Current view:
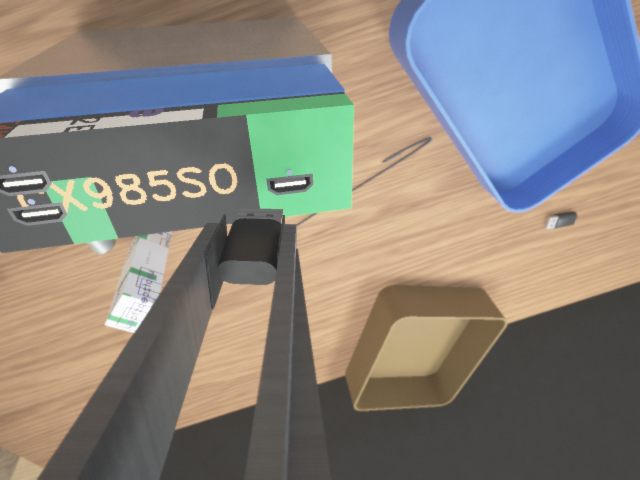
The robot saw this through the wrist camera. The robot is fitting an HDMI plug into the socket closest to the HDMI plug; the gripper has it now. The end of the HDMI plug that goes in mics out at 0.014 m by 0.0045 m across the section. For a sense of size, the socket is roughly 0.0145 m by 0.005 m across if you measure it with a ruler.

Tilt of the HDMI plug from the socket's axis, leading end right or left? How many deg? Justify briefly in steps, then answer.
Leading end at [262, 213]
20 mm back along its center line: [252, 251]
If it were straight, that would be at [266, 251]
The difference has a component of 13.9 px left
At about 3.52 px/mm, that's 13.9 / 3.52 = 3.9 mm
Its tail end leans asin(3.9 / 20) = 11° that way, so its leading end points right
So: 11 degrees right
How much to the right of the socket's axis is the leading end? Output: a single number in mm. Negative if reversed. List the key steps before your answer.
Leading end at [262, 213], socket at [290, 184]
Gap along the axis ≈ 15.7 mm
Pushed straight in, it lands at [259, 189]
Its miss has a component of 31.4 px left
Scale that way ≈ 2.78 px/mm
Offset = 31.4 / 2.78 = 11.3 mm
So: -11.3
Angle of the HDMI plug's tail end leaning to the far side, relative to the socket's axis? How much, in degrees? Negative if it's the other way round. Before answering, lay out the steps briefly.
Leading end at [262, 213]
20 mm back along its center line: [252, 251]
If it were straight, that would be at [266, 251]
The difference has a component of 1.8 px to the near side
At about 2.72 px/mm, that's 1.8 / 2.72 = 0.7 mm
Its tail end leans asin(0.7 / 20) = 2° that way, so its leading end points to the far side
So: -2
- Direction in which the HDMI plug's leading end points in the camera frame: [0.02, -0.60, 0.80]
